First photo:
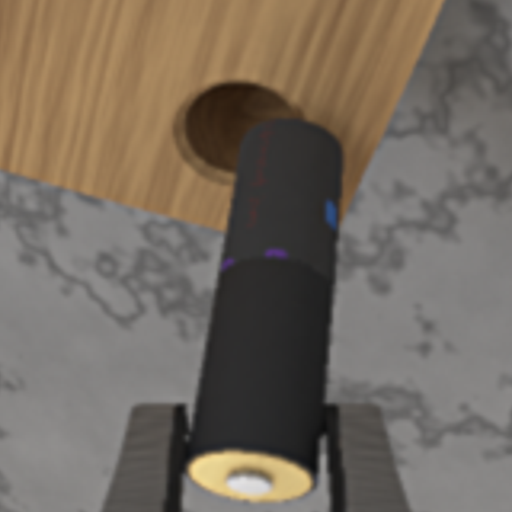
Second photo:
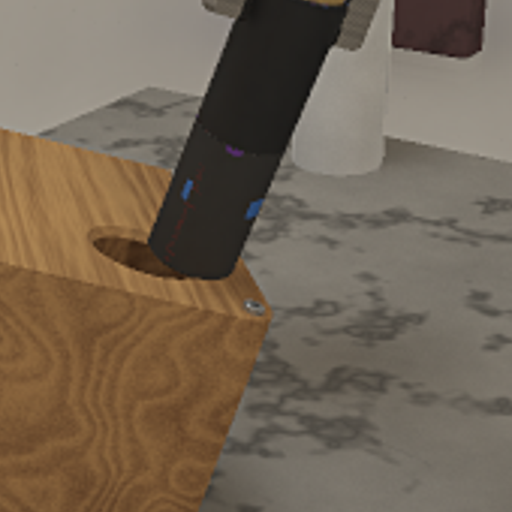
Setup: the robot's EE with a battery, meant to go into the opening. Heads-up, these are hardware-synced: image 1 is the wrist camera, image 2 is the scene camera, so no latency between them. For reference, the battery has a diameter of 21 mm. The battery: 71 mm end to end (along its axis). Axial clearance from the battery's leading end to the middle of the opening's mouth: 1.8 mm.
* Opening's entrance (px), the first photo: (240, 135)
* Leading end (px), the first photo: (292, 153)
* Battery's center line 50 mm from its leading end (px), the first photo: (264, 370)
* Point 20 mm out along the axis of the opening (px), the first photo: (232, 199)
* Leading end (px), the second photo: (190, 254)
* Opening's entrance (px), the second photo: (144, 251)
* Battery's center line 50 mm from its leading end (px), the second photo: (268, 66)
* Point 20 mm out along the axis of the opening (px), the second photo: (171, 172)
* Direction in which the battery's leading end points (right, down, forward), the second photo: [-0.29, 0.83, 0.49]
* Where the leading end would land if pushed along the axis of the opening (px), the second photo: (188, 261)
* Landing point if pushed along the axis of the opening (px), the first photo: (292, 148)

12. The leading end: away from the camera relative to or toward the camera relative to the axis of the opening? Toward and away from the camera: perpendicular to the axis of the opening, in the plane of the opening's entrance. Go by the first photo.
Away

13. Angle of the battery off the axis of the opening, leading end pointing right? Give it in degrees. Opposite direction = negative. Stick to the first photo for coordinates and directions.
3

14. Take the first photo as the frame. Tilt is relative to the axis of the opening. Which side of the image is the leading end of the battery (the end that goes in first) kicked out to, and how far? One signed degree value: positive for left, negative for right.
-3°

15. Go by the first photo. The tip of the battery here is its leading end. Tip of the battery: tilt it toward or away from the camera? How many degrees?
Away, 10°

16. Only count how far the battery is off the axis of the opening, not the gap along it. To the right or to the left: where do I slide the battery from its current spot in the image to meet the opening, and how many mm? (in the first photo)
To the left, 10.7 mm

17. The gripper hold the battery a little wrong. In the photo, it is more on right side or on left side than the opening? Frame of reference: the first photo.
Right side

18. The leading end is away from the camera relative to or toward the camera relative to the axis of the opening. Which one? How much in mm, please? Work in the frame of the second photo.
Away, 3.6 mm

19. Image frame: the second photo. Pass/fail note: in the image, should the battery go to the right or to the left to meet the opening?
To the left

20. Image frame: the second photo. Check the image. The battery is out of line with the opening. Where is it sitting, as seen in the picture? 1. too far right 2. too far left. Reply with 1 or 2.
1

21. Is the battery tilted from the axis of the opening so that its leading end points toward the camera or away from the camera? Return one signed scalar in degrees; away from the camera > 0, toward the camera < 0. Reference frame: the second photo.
10

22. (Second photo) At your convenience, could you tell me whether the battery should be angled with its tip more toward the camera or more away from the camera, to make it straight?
Toward
